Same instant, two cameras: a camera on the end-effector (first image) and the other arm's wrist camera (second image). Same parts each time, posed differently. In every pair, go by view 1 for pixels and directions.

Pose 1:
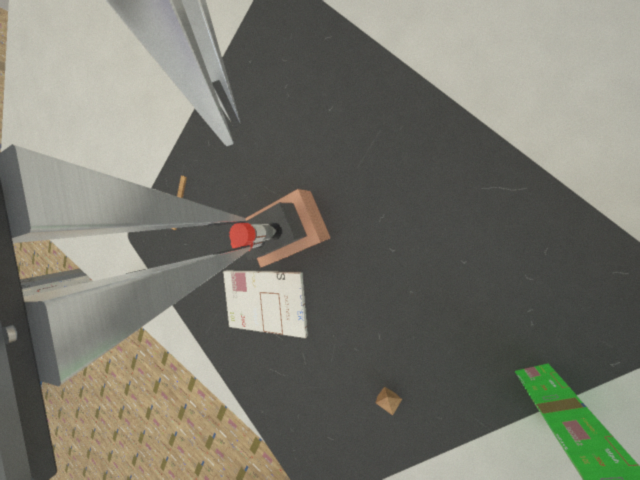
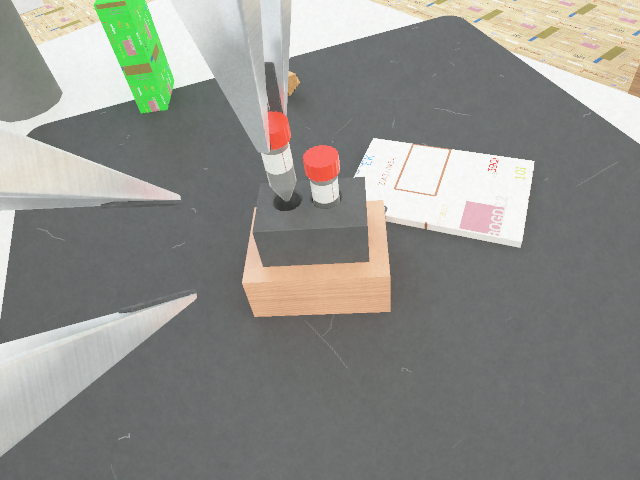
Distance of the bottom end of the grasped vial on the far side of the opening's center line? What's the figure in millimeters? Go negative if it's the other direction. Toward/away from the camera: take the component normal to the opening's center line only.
0.1
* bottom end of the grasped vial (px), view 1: (274, 231)
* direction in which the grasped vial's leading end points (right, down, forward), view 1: [0.39, -0.06, 0.92]

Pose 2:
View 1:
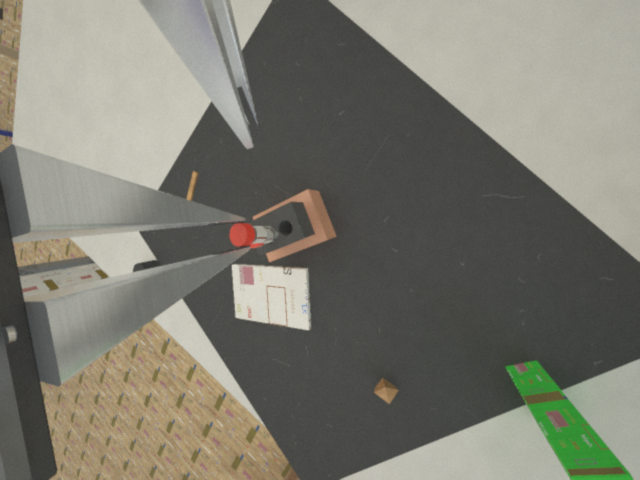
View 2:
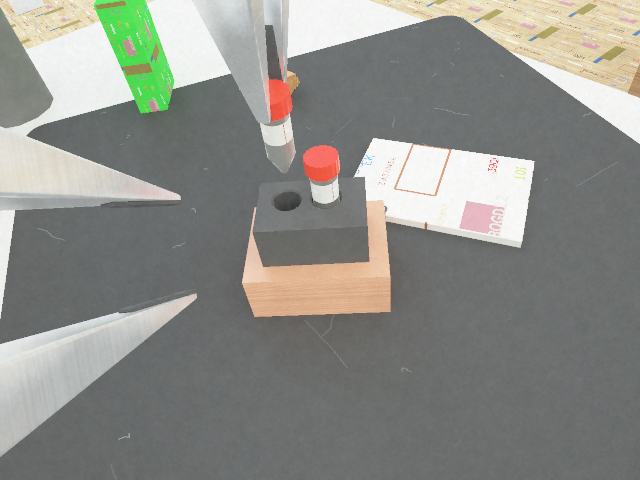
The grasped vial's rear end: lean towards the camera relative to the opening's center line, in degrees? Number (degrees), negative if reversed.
-3
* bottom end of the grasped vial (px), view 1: (277, 234)
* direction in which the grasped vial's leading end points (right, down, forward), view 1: [0.46, 0.01, 0.89]

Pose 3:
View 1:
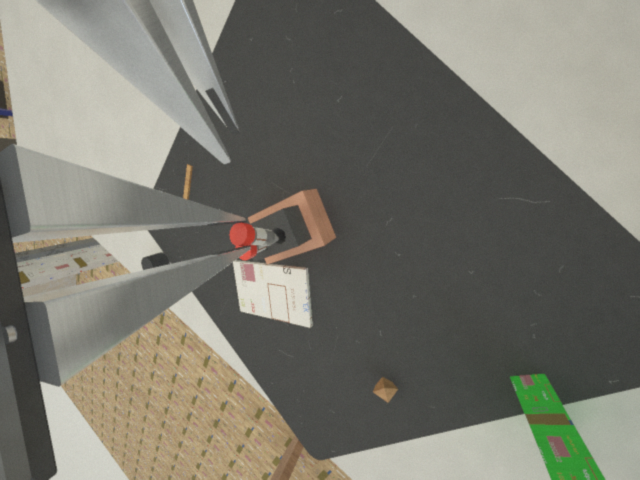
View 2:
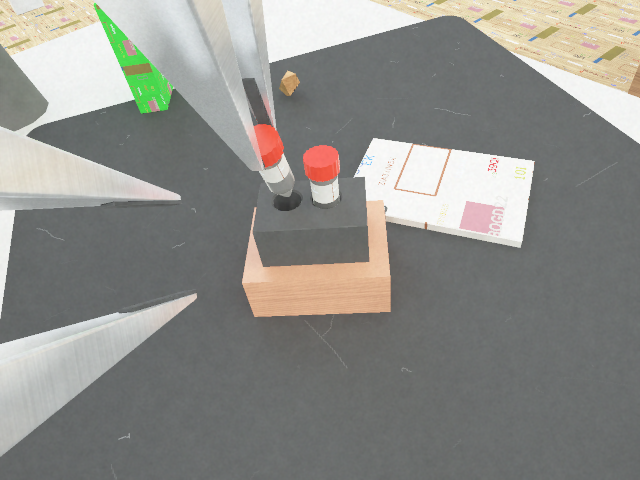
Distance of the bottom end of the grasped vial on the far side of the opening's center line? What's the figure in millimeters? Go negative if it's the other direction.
0.7
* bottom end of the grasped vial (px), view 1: (277, 238)
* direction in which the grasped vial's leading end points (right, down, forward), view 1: [0.46, 0.10, 0.88]

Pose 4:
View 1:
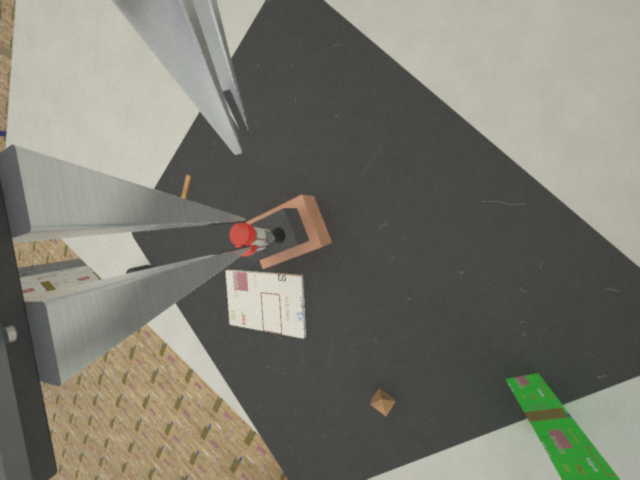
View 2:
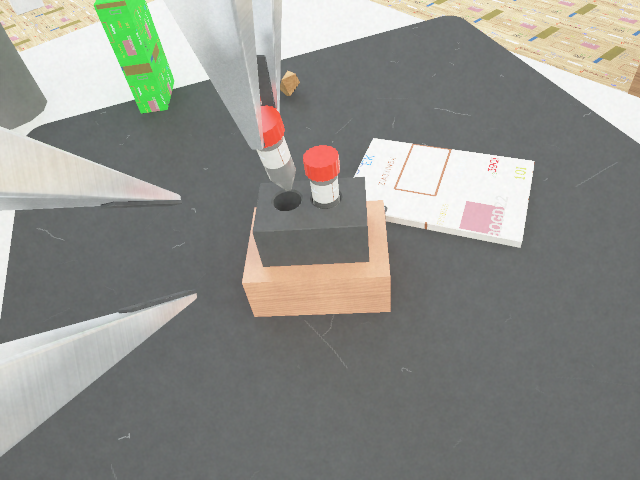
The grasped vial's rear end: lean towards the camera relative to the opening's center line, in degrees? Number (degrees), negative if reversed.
4
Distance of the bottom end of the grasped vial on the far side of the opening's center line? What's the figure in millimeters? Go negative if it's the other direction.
1.6
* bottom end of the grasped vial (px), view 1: (273, 238)
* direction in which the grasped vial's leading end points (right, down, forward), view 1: [0.36, 0.10, 0.93]
